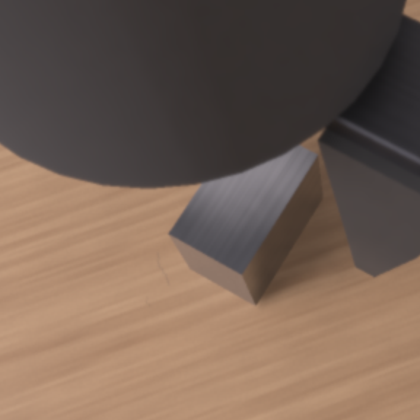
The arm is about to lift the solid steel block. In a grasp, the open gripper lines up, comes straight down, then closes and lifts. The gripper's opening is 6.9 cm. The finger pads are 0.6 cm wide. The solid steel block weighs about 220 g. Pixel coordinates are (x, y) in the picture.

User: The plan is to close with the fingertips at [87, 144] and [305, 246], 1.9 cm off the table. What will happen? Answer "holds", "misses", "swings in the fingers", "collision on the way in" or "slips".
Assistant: holds
